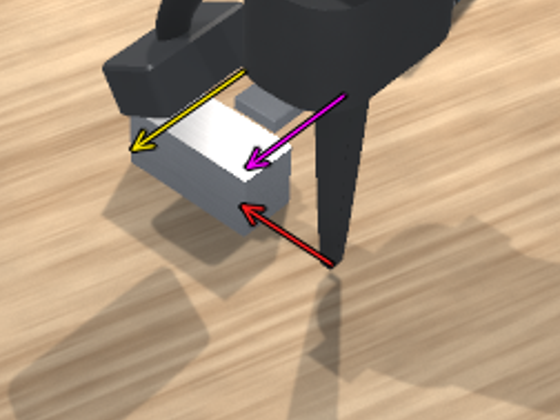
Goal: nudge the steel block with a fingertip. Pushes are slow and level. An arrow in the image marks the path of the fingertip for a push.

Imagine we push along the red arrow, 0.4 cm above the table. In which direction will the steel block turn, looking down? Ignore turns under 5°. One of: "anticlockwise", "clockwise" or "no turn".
no turn
